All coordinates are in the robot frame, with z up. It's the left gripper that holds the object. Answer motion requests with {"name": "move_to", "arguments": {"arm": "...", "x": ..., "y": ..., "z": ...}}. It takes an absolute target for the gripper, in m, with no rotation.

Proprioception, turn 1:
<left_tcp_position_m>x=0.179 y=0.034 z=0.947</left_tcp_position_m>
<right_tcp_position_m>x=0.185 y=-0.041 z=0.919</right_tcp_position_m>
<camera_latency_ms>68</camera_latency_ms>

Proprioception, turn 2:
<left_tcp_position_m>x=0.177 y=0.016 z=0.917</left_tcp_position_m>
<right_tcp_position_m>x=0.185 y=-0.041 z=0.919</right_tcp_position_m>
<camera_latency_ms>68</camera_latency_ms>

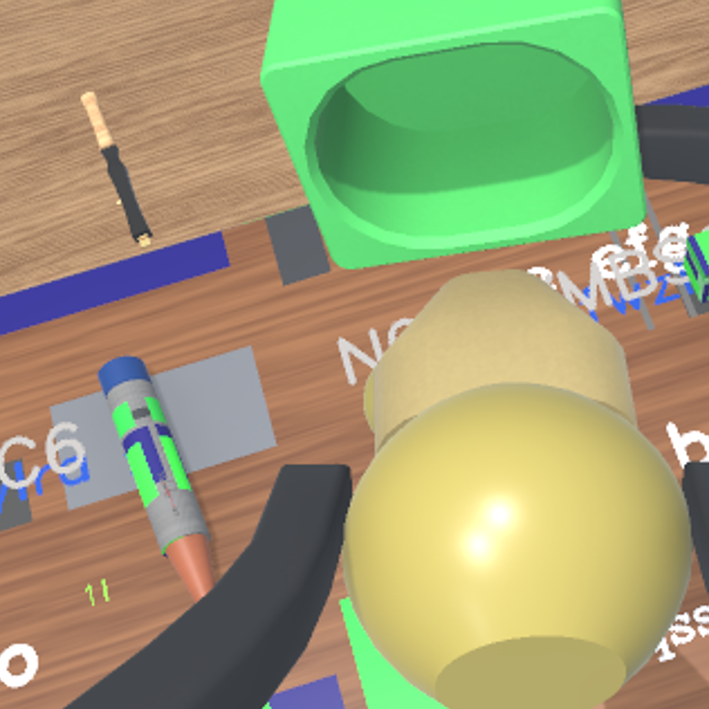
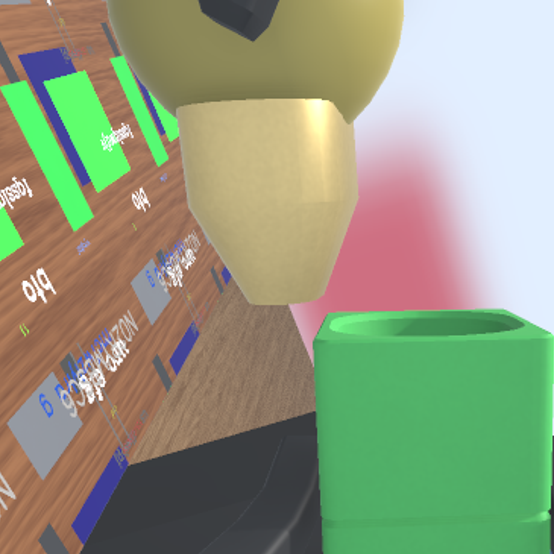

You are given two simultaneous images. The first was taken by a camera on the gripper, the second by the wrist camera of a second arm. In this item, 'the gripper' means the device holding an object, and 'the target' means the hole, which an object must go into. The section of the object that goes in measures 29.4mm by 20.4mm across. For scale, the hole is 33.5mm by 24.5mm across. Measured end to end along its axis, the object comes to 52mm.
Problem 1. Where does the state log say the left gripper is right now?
x=0.177 y=0.016 z=0.917

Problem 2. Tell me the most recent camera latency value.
68 ms

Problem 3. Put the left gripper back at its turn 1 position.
{"name": "move_to", "arguments": {"arm": "left", "x": 0.179, "y": 0.034, "z": 0.947}}
